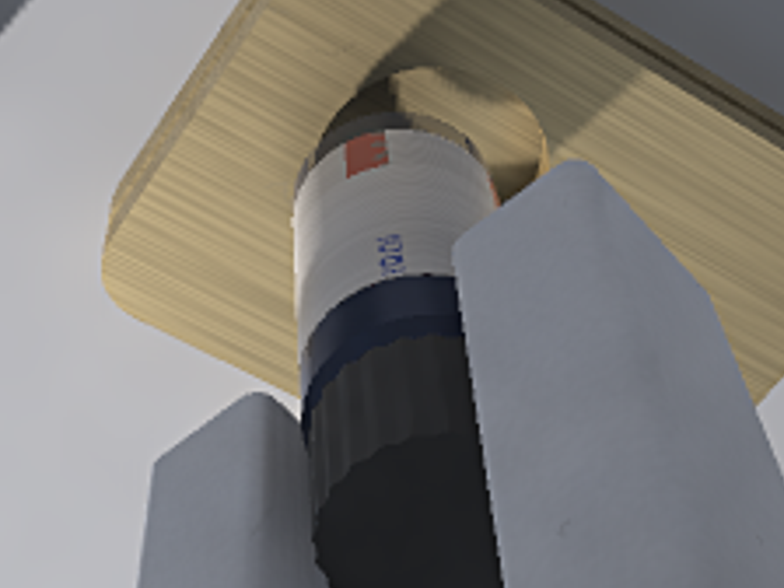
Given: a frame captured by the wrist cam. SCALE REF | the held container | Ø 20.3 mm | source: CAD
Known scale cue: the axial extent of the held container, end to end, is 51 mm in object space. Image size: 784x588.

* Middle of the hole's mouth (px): [431, 173]
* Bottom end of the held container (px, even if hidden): [392, 191]
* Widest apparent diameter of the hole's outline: 236 px
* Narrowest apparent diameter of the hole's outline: 204 px
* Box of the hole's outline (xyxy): [313, 68, 549, 272]
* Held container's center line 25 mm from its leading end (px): [412, 332]
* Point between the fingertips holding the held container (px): [423, 381]
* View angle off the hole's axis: 30°
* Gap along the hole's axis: 2.8 mm
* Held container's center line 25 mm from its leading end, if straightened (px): [410, 334]
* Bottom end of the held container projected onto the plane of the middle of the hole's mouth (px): [390, 177]
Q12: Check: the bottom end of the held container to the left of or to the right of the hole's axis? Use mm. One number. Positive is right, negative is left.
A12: -4.2
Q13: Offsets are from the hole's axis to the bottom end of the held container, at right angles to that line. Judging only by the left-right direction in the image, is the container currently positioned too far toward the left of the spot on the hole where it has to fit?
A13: Yes
